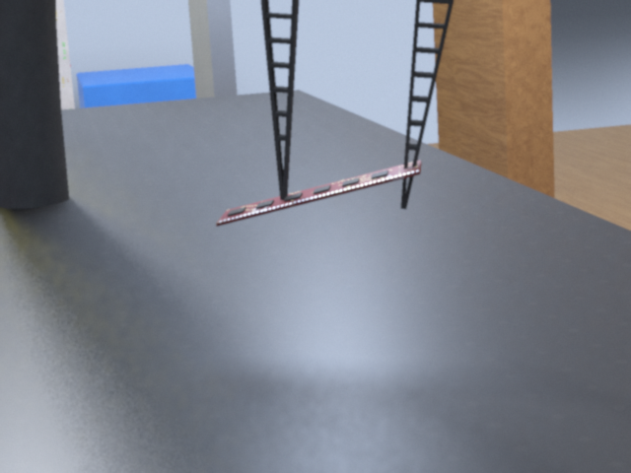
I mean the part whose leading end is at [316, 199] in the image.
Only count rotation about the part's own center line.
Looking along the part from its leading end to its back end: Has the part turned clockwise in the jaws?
no

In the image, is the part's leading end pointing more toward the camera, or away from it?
toward

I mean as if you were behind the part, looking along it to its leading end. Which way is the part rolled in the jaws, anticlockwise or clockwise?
clockwise
